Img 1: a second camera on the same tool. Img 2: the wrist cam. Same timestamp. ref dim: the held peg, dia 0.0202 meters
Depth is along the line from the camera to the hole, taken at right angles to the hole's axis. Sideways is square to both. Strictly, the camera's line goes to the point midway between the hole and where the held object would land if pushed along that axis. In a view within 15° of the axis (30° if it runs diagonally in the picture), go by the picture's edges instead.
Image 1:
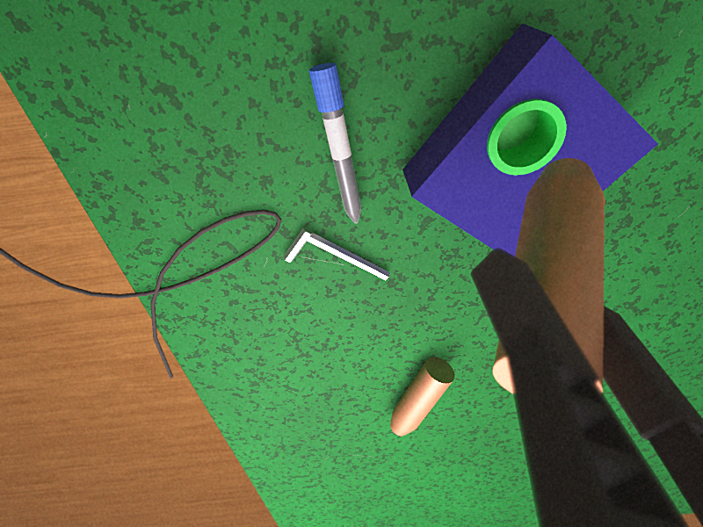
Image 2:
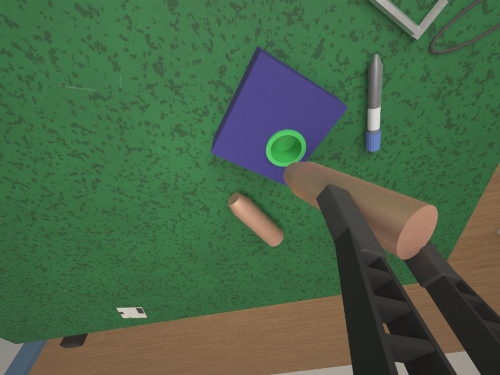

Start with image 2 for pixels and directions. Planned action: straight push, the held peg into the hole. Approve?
Not yet. Tilt the held peg's tail end 27° to the left and 6° away from the viewer, pivoting on its tip. Then push it straight in.
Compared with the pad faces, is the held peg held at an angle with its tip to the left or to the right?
left
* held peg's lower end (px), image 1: (566, 177)
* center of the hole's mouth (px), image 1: (526, 140)
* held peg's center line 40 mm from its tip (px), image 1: (555, 274)
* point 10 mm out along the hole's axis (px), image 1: (538, 150)
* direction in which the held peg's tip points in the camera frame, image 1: [0.37, -0.73, 0.58]
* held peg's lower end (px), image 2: (293, 173)
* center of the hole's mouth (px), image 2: (286, 149)
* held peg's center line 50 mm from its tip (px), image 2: (366, 208)
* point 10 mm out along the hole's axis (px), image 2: (288, 157)
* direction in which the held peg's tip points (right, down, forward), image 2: [-0.43, -0.33, 0.84]
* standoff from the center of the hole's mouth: 29.7 mm
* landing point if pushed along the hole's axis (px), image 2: (285, 149)
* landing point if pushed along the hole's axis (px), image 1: (528, 140)
